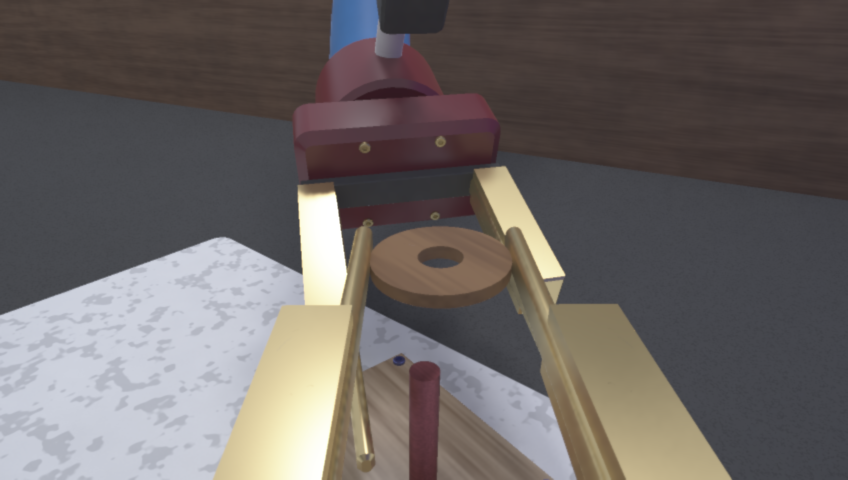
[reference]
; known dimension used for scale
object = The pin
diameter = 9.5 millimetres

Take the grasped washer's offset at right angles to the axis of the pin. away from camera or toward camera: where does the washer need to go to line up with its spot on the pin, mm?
toward camera, 14.5 mm

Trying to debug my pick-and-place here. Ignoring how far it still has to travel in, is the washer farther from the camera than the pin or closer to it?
Farther

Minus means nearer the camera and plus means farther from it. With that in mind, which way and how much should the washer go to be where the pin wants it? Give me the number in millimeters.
-14.5 mm

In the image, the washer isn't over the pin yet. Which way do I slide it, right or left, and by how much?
Left, 4.1 mm
